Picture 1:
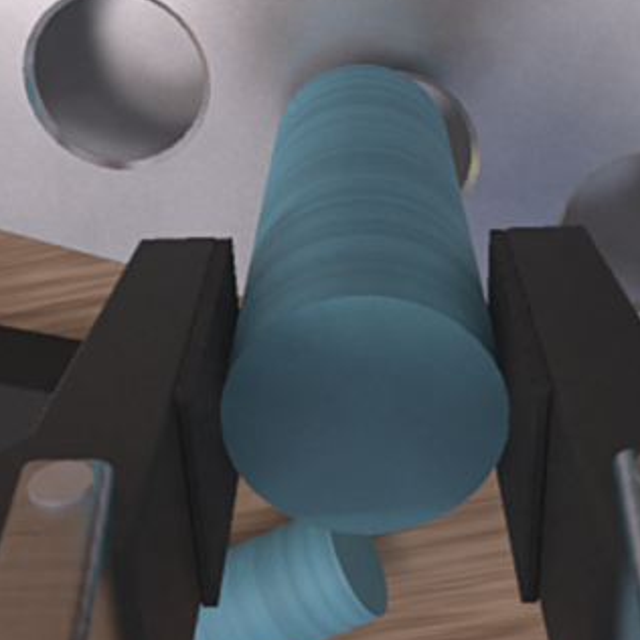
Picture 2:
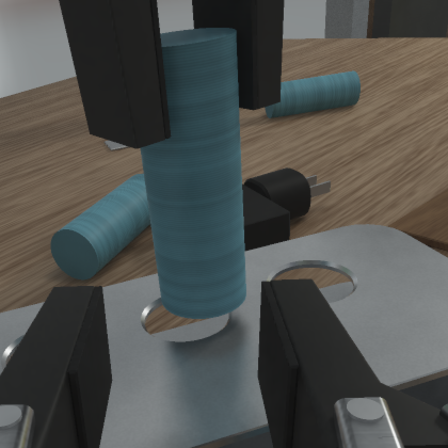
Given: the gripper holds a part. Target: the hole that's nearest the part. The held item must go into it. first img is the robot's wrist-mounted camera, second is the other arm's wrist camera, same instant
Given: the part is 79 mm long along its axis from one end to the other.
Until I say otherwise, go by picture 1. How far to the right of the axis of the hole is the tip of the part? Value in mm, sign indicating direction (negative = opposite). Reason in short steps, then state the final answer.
Tip at [361, 149], hole at [387, 160]
Gap along the axis ≈ 8.0 mm
Pushed straight in, it lands at [360, 133]
Its miss has a component of 25.6 px to the left
Scale that way ≈ 5.77 px/mm
Offset = 25.6 / 5.77 = 4.4 mm
Answer: -4.4
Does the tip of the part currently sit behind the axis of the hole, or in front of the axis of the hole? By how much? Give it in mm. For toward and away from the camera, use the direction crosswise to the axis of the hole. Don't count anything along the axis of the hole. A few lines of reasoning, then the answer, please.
Picture 1: tip at [361, 149], hole at [387, 160]
Picture 2: tip at [203, 295], hole at [186, 314]
Let g be the gap along the axis, d the offset away from picture 1's camera, and s the offset to the right in picture 1
s ≈ -4.4 mm
In picture 1 it looks -2.1 mm out along the axis: 0.35 g + 0.94 d + 0.03 s = -2.1
In picture 2 it looks 5.8 mm out along the axis: 0.84 g + 0.44 d - 0.32 s = 5.8
Solving: g = 7.9 mm, d = -5.0 mm
Answer: 5.0 mm in front
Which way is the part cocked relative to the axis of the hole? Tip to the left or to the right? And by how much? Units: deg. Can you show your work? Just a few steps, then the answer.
Tip at [361, 149]
50 mm back along its center line: [362, 289]
If it were straight, that would be at [362, 289]
The difference has a component of 0.0 px to the left
At about 8.1 px/mm, that's 0.0 / 8.1 = 0.0 mm
Its rear end leans asin(0.0 / 50) = 0° that way
Answer: 0°
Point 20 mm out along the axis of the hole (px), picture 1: [391, 205]
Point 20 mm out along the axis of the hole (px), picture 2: [180, 263]
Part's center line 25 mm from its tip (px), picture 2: [197, 227]
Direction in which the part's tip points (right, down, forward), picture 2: [0.12, 0.83, 0.55]
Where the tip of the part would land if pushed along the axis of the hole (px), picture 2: [205, 314]
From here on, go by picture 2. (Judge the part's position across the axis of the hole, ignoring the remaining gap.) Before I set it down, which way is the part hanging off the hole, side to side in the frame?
Right
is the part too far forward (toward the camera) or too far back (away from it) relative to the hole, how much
too far forward, 1.5 mm
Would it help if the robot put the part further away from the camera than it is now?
Yes
